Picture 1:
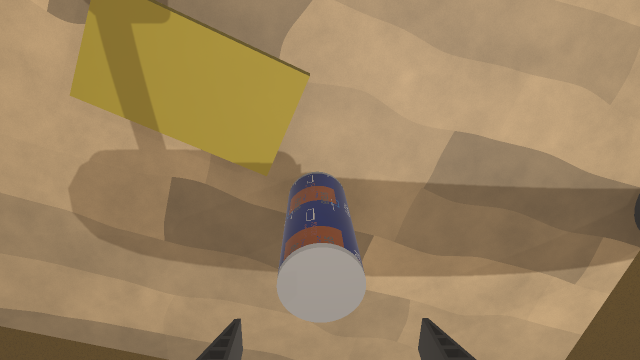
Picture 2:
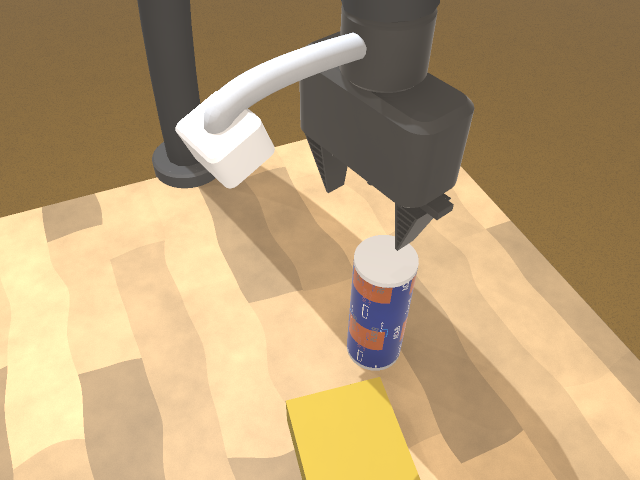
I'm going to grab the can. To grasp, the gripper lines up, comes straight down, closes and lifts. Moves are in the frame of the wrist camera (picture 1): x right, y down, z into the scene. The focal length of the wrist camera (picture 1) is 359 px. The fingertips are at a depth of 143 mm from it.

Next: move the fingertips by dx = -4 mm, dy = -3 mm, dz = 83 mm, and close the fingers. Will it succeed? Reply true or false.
true

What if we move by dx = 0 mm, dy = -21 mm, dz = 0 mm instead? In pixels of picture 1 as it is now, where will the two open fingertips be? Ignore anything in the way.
[241, 280] and [420, 280]

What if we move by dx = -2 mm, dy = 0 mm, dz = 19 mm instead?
[246, 316] and [403, 315]

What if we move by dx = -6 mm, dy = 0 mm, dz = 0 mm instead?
[227, 333] and [406, 333]

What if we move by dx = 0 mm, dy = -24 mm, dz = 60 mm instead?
[265, 245] and [390, 245]
